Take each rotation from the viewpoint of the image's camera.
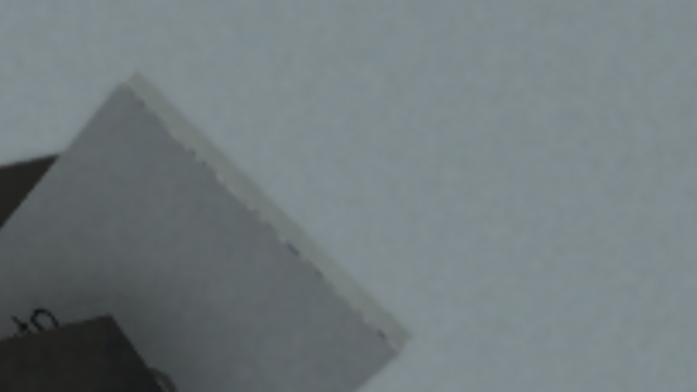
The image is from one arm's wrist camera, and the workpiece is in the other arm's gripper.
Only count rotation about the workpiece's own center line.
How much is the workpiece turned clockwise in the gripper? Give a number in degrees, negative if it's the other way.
+28
